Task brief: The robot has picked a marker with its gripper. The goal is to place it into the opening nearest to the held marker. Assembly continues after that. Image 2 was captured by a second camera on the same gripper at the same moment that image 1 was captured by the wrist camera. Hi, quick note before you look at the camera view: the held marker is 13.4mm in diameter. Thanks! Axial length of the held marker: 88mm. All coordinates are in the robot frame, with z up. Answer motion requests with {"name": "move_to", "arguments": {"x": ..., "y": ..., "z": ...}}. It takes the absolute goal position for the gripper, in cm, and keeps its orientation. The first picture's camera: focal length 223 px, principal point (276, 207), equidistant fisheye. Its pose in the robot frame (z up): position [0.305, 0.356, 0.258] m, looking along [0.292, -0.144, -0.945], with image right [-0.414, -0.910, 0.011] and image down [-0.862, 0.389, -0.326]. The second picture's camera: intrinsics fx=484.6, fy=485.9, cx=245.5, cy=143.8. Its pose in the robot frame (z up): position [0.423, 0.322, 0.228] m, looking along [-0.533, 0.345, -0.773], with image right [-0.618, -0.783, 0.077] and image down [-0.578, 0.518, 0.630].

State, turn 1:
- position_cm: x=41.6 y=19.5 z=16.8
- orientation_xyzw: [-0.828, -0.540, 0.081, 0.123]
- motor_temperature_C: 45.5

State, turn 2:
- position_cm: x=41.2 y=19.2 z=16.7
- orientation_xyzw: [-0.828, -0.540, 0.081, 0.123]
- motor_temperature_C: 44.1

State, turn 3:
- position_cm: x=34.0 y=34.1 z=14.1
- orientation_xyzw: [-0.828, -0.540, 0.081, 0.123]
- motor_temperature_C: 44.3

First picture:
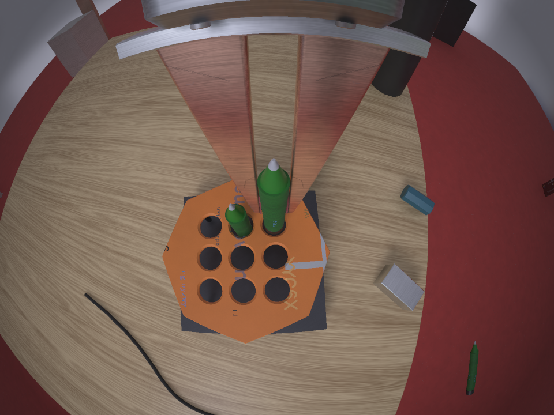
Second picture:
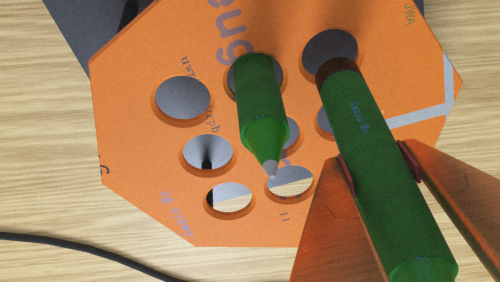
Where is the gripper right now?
x=34.0 y=34.1 z=14.1

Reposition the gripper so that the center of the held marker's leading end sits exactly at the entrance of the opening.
{"name": "move_to", "arguments": {"x": 34.3, "y": 34.0, "z": 13.5}}

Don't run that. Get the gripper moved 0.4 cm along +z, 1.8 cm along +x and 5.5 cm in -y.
{"name": "move_to", "arguments": {"x": 35.8, "y": 28.6, "z": 14.5}}
